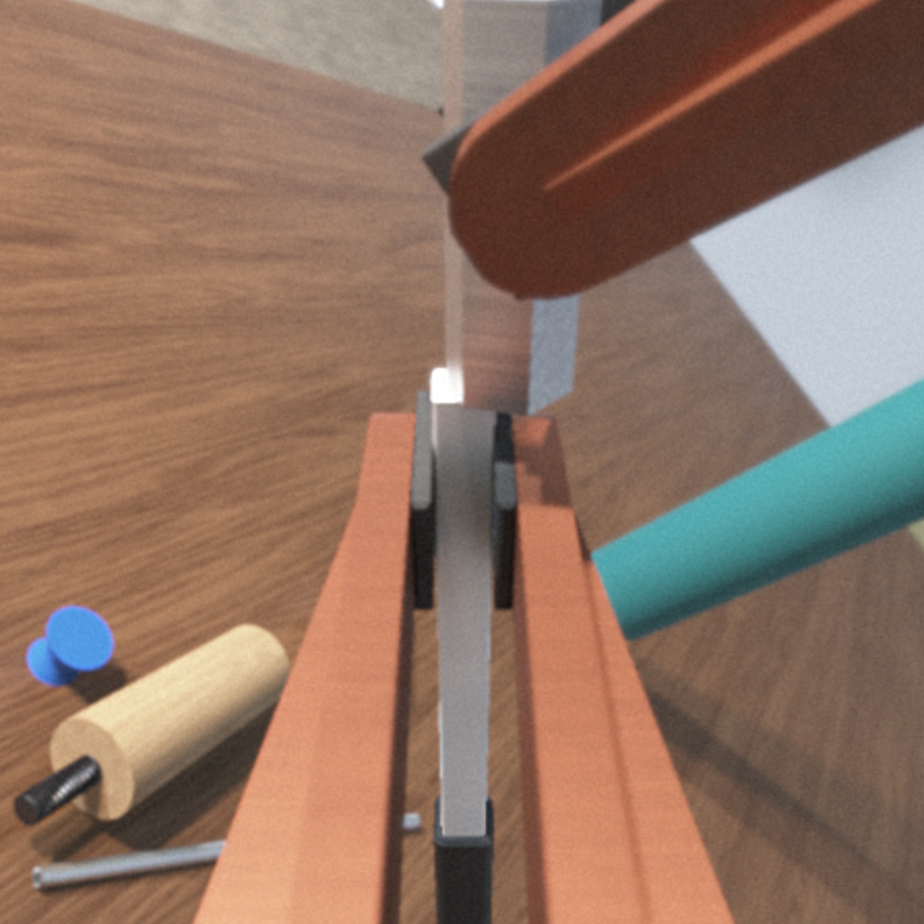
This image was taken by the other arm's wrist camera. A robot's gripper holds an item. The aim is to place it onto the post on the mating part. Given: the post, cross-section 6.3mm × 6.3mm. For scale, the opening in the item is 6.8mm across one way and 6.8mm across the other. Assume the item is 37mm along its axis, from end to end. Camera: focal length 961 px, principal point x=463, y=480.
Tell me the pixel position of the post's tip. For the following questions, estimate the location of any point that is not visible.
x=463, y=385
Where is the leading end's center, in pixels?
x=508, y=385
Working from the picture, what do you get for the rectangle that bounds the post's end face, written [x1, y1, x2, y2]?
[432, 370, 495, 401]
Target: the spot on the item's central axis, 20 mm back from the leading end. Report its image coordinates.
x=514, y=191
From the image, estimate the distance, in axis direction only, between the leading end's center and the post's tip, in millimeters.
1
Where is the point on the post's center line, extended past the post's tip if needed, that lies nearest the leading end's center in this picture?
x=463, y=379
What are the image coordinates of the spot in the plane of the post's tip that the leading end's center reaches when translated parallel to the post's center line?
x=507, y=390
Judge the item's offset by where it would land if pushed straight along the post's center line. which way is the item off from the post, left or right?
right
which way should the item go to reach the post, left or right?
left
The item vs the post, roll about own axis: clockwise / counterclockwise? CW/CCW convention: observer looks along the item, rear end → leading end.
clockwise
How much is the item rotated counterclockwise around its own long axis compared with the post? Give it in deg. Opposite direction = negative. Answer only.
-15
